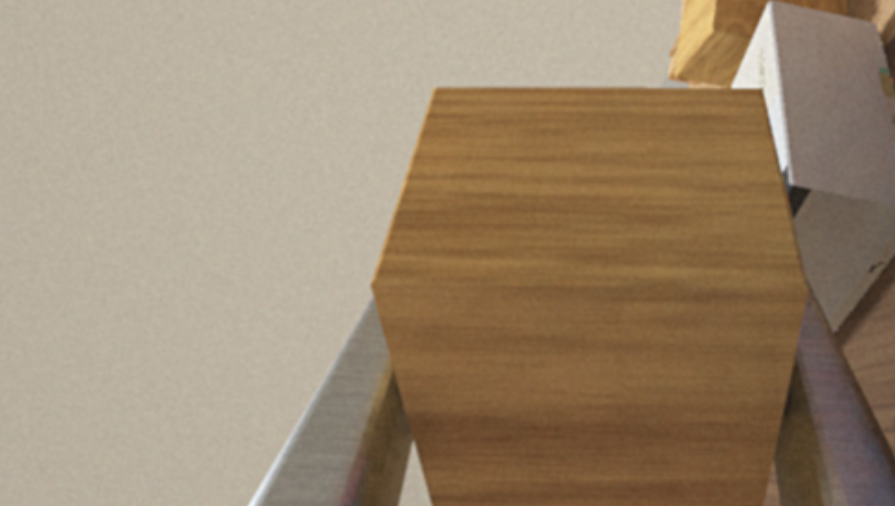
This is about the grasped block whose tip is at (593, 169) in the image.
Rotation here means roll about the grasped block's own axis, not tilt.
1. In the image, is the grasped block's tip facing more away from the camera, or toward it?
Toward
